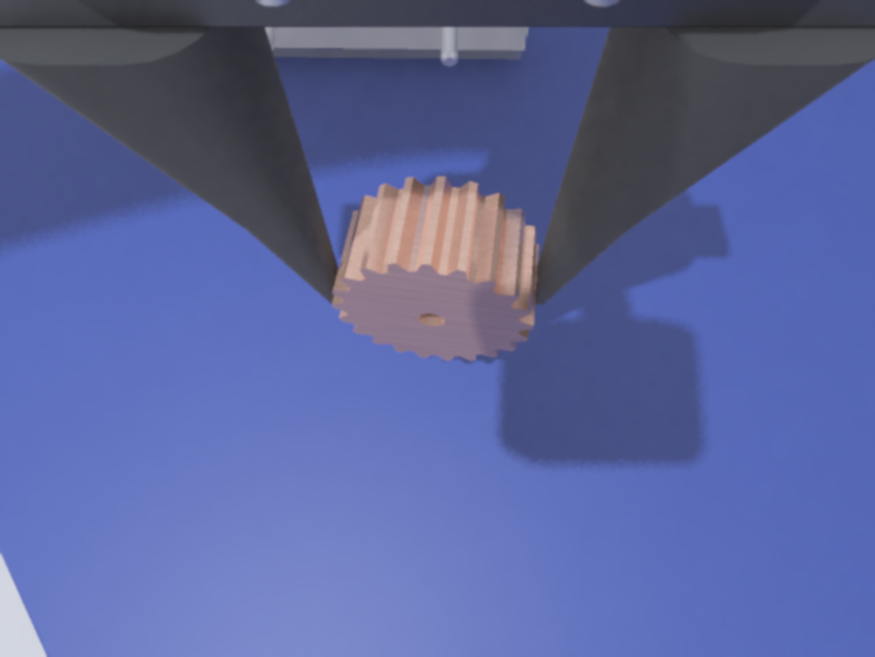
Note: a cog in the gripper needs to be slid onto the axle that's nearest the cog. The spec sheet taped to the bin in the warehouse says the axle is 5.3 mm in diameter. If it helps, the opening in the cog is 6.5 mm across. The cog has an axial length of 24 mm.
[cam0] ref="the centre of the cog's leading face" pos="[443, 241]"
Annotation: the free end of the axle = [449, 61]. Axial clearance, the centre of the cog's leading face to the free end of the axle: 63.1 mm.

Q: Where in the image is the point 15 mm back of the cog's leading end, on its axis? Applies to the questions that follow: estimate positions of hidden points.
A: [436, 290]

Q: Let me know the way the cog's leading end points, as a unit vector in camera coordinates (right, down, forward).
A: [0.14, -0.89, 0.44]

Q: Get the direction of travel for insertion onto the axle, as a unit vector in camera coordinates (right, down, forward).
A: [0.00, -0.92, 0.39]

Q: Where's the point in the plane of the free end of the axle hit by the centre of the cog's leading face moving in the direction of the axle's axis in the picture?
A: [442, 68]

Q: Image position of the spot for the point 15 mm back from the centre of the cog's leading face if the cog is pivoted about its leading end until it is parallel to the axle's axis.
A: [444, 292]

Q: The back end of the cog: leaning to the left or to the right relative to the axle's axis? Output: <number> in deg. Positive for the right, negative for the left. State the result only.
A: -8

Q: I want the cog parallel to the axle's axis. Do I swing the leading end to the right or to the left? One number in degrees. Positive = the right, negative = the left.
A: -8

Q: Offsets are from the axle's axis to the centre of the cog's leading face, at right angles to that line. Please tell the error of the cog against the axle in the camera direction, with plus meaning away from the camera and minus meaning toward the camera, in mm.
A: +2.5 mm

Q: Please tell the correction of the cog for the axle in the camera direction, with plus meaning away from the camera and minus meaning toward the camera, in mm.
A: -2.5 mm

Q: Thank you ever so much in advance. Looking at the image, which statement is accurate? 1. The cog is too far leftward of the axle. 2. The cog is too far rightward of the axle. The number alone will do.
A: 1

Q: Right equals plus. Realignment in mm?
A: 2.0 mm

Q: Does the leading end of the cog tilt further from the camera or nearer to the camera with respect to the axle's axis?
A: Further

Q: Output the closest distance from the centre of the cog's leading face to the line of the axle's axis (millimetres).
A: 3.2
